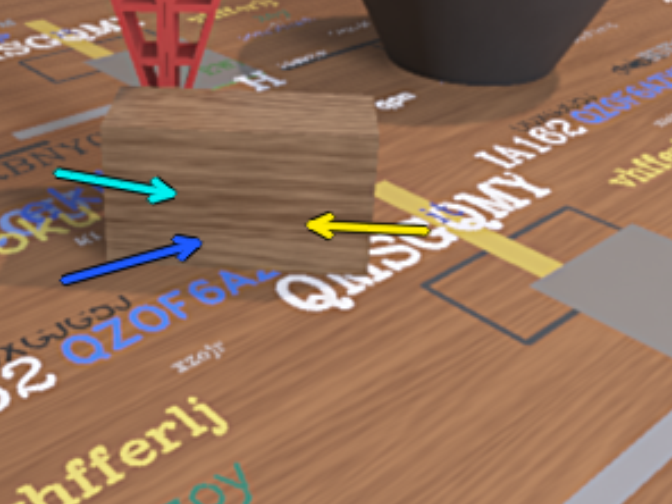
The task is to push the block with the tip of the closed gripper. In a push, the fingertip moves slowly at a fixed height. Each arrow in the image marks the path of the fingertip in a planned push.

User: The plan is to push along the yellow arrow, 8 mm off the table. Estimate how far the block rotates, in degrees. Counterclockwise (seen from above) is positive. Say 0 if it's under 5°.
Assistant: 0

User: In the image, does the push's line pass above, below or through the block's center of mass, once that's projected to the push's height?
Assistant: Through it

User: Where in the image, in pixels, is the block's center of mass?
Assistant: [240, 178]

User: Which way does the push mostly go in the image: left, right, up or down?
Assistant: left

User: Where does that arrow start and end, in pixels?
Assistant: From [425, 230] to [311, 224]
